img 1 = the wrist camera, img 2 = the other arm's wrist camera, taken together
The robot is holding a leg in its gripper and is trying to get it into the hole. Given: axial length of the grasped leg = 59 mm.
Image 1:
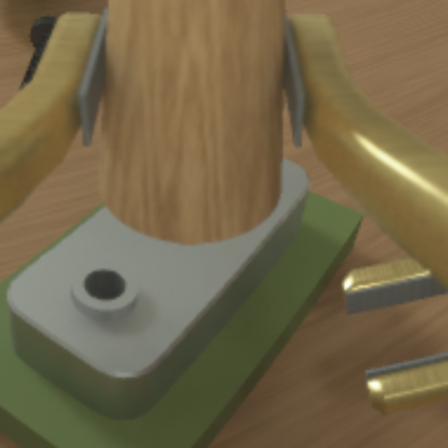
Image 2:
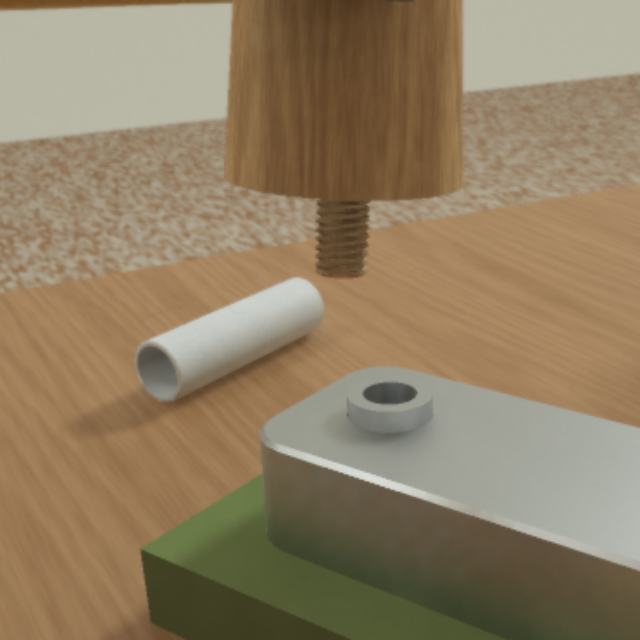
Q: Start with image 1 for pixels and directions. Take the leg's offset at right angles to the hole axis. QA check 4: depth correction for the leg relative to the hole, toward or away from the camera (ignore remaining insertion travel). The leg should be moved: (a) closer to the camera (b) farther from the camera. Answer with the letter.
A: b

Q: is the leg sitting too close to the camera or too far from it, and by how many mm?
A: too close to the camera, 5 mm

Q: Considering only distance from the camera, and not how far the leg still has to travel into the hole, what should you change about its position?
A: Move it farther from the camera

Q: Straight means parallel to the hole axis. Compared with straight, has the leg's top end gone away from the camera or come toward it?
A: Away

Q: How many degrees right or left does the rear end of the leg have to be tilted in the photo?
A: 4.2° right.

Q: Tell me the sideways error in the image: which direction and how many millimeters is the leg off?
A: Right, 12 mm

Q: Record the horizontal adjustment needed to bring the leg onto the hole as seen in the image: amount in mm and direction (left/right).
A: 12 mm left

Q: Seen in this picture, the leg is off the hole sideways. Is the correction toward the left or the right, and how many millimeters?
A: Toward the left, 12 mm
